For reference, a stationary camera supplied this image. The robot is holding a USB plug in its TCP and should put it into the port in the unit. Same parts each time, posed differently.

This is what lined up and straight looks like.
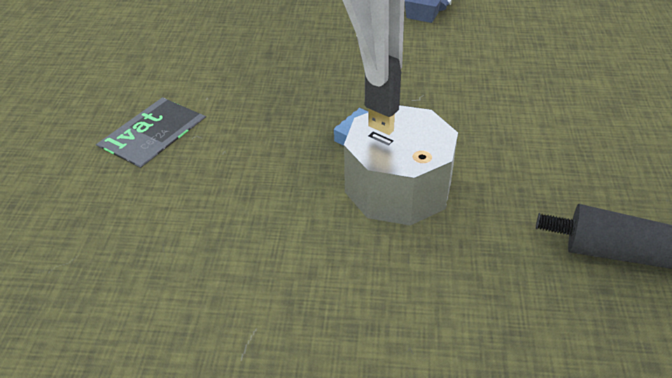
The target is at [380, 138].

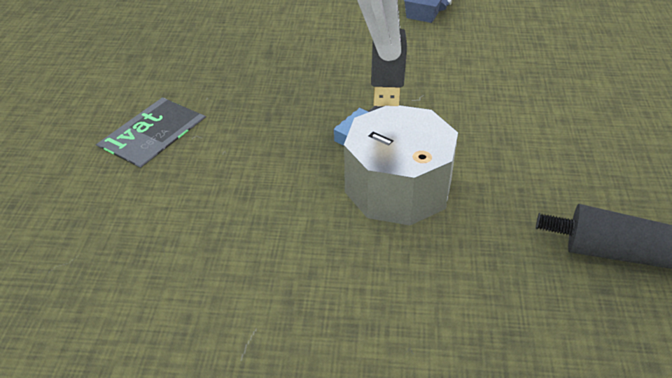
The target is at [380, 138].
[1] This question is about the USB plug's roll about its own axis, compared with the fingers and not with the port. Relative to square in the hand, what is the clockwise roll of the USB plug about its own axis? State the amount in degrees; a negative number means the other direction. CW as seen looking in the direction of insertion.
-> 0
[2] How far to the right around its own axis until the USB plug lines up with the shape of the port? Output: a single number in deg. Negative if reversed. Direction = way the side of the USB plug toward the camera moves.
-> -34
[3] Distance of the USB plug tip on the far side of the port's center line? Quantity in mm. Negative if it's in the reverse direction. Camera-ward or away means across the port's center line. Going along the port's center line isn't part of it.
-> 13.6
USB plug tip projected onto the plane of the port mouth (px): [385, 120]

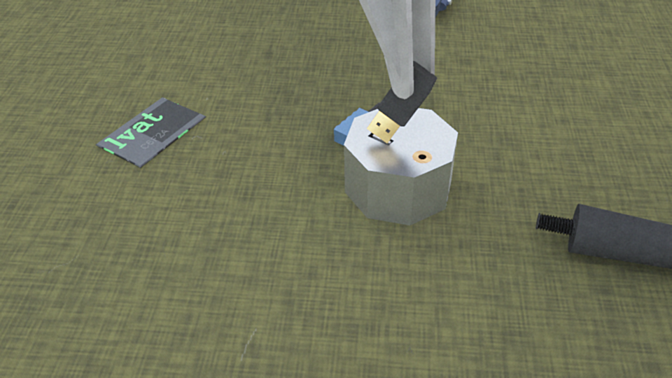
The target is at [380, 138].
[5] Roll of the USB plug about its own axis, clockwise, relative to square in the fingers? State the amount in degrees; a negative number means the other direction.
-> -15
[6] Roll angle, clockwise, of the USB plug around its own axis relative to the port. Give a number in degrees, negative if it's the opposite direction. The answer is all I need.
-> -15
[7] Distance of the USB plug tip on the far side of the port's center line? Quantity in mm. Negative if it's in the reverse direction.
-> -2.2
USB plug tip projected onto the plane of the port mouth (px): [377, 141]

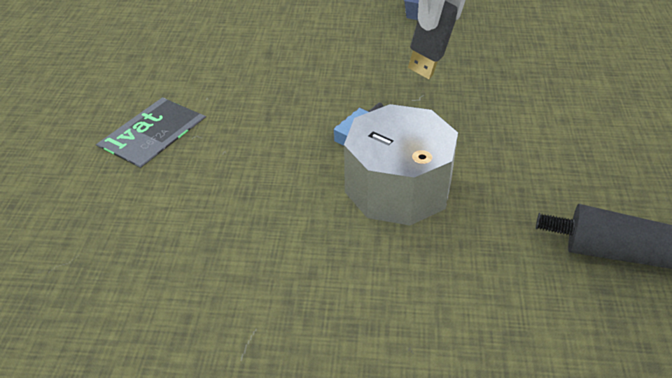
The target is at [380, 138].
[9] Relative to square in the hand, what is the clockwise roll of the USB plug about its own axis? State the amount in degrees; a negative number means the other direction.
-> -19
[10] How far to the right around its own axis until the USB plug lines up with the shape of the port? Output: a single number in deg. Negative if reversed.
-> -3
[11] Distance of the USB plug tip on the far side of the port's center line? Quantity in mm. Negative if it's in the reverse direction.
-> 26.1
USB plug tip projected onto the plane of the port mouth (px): [417, 107]

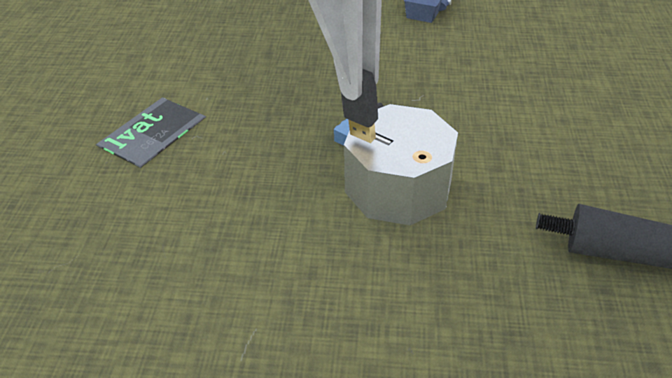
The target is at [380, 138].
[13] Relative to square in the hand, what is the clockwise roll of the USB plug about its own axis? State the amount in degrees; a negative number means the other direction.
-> -4
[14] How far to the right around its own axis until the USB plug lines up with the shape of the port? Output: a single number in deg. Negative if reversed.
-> -2
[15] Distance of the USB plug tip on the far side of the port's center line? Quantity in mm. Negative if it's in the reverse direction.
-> -2.6
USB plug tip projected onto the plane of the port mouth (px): [362, 141]

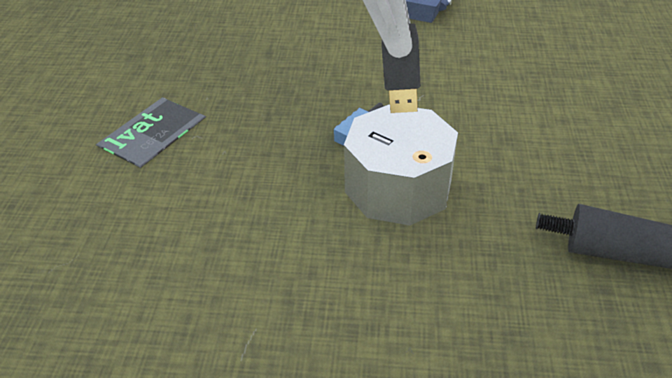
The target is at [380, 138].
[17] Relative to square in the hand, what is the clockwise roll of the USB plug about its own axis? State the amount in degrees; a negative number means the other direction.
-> 0
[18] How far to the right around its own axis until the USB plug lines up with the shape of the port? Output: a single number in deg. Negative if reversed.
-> -33
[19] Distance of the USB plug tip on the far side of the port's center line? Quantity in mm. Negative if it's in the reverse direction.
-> -8.0
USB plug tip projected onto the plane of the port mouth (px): [401, 150]

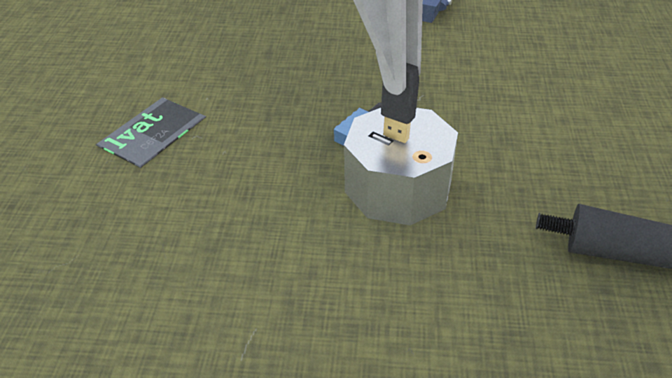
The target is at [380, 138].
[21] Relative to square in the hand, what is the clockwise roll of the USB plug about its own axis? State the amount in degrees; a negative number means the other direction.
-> -5
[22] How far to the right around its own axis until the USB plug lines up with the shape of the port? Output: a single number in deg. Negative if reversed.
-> -5
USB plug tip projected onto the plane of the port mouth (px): [395, 138]

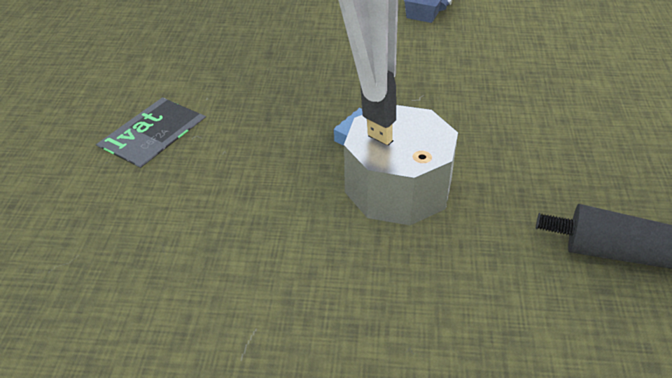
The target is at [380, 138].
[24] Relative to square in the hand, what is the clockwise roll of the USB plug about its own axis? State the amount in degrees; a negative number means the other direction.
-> 22
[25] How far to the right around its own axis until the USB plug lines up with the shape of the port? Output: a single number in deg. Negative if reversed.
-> 3
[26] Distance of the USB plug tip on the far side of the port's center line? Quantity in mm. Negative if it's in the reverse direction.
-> -1.6
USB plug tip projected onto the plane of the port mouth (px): [379, 140]
